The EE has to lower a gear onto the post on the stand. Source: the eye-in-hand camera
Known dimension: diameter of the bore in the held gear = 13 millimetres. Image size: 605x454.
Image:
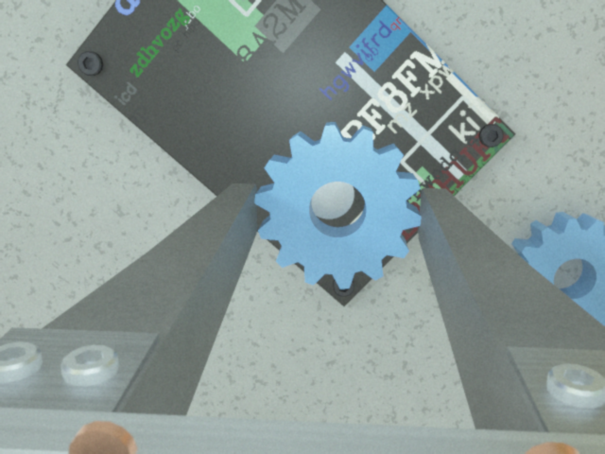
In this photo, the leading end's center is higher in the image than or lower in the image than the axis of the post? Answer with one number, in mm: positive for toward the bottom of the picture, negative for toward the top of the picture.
+1
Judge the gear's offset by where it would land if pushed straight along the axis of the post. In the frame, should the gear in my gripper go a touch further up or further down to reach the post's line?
up
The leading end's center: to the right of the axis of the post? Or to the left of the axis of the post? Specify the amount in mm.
Right, 2 mm
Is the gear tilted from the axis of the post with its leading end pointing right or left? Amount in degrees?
Right, 3°
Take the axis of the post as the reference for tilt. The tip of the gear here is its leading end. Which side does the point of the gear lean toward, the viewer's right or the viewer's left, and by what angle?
The viewer's right, 3°
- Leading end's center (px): (338, 201)
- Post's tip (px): (329, 194)
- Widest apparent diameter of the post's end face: 50 px
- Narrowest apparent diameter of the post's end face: 49 px
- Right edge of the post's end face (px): (354, 194)
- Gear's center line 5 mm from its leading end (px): (337, 205)
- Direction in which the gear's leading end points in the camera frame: [0.06, -0.26, 0.96]
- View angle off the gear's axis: 12°
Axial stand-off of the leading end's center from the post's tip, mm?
Hard to tell when looking along the axis: probably 0 to 7 mm. A look from the side would settle it.
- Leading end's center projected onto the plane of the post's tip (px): (337, 200)
